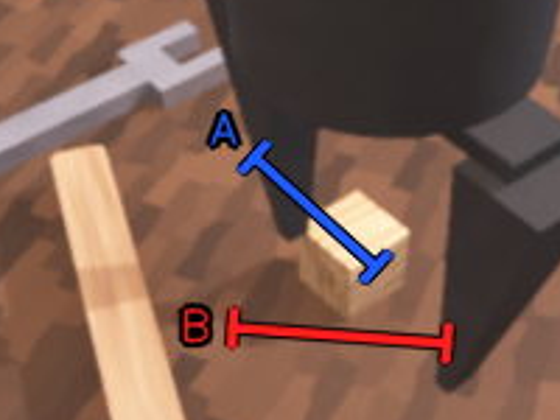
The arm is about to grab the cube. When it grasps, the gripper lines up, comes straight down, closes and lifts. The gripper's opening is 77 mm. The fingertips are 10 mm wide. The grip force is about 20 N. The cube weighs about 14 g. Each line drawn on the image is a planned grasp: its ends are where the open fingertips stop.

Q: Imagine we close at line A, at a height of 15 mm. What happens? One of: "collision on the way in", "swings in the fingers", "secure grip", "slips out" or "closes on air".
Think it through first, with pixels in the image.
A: Open fingertips: [254, 157] and [375, 267]
Way in: a finger hits the cube at [393, 242].
Answer: collision on the way in
